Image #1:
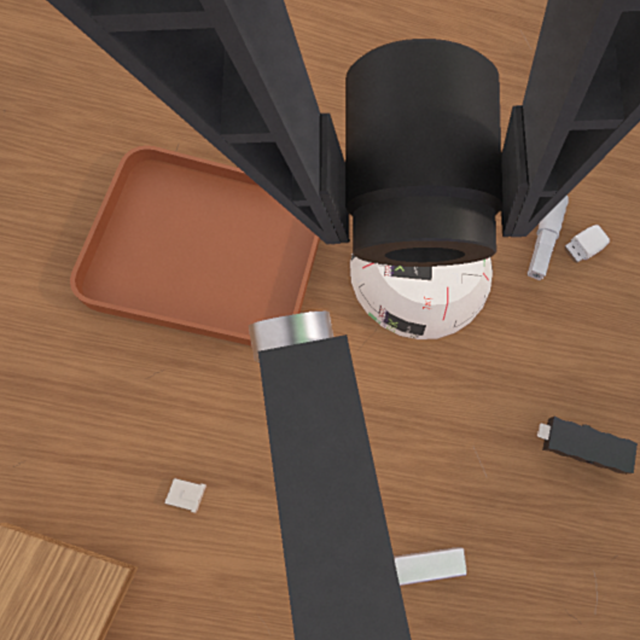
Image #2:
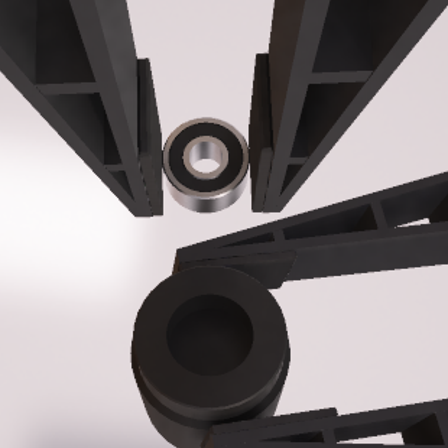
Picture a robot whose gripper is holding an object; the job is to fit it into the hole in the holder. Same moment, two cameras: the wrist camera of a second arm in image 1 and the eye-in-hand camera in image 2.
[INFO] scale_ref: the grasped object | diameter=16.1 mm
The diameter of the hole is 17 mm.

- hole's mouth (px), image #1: x=424, y=255
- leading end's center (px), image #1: x=289, y=319
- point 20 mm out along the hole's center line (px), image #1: x=426, y=350
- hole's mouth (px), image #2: x=209, y=334
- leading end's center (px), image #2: x=206, y=173
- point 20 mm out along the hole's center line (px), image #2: x=209, y=292
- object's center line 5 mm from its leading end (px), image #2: x=205, y=162
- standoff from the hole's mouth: 13.4 mm
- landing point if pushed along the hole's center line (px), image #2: x=206, y=209
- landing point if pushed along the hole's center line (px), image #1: x=289, y=253

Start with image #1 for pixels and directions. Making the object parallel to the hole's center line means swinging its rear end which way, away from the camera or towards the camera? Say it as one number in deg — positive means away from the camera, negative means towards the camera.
-1

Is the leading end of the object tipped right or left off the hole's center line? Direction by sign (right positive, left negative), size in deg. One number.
-10

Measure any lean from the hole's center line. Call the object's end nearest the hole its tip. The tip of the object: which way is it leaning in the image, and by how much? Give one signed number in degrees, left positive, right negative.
10°

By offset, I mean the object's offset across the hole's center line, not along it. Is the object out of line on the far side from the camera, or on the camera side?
On the camera side, 1.1 mm.

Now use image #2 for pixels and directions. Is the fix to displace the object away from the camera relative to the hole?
No

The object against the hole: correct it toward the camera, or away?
toward the camera
